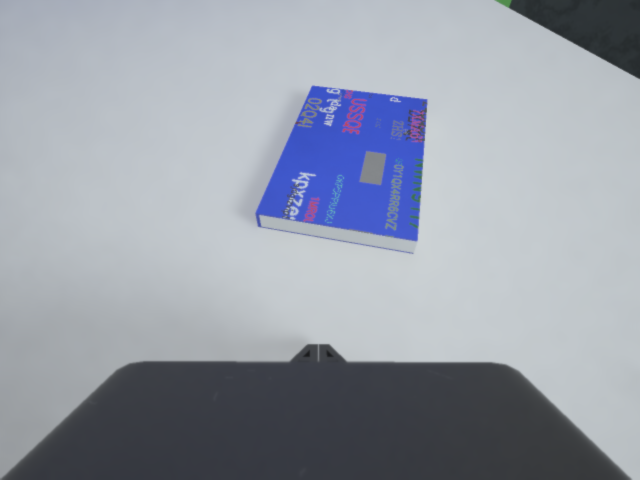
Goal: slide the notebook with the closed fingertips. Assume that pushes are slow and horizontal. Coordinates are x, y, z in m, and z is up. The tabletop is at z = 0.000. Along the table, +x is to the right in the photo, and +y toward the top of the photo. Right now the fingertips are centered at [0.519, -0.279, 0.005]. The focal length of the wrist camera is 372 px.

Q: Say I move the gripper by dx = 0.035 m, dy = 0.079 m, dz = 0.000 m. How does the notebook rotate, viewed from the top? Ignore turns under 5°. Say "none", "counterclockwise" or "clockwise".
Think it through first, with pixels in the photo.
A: The push goes from [318, 350] to [384, 206].
In the photo, it goes mostly up.
The center of mass is at [353, 154].
The push's line passes right of the center of mass.
Pushing up, right of the center of mass, turns it counterclockwise.
Answer: counterclockwise
